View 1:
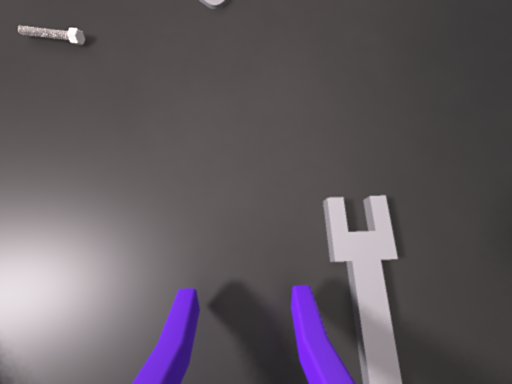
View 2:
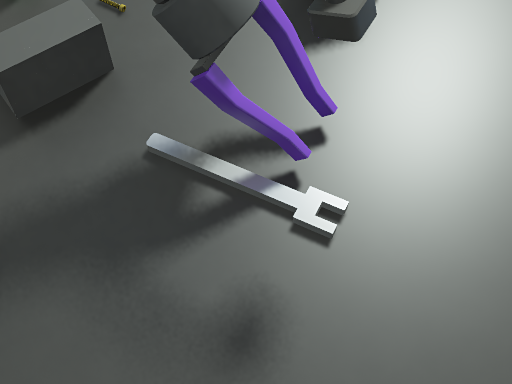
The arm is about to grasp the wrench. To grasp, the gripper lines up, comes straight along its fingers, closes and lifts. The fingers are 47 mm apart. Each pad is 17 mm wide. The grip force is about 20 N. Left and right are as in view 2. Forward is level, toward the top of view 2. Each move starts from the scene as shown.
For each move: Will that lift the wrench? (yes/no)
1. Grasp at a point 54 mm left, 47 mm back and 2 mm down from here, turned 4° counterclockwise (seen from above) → yes
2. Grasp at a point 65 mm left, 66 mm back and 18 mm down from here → no
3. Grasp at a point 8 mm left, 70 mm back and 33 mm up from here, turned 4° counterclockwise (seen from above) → no
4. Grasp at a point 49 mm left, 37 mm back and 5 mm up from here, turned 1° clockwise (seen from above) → no
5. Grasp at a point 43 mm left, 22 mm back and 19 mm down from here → no
